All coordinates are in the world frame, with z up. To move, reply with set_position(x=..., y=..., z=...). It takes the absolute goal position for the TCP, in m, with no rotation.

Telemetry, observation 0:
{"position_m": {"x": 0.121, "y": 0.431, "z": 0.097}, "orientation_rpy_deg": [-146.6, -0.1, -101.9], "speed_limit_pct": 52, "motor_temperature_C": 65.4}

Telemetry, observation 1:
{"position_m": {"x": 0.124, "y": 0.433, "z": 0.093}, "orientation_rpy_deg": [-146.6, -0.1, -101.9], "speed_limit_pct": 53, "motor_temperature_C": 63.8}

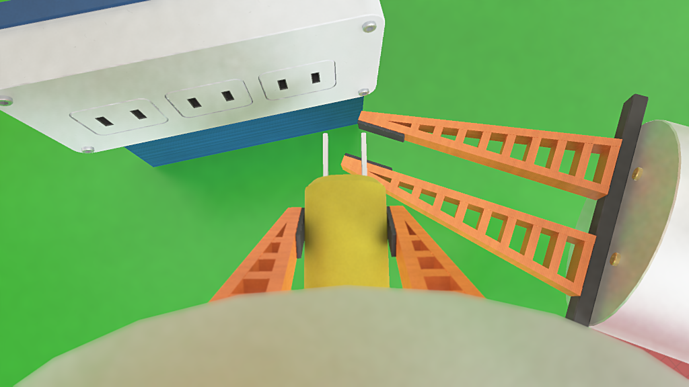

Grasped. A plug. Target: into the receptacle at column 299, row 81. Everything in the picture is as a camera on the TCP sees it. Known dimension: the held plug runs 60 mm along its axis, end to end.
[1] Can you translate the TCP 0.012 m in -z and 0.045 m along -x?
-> set_position(x=0.079, y=0.433, z=0.081)
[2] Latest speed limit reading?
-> 53%
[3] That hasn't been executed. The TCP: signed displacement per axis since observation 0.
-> {"x": 0.003, "y": 0.002, "z": -0.004}
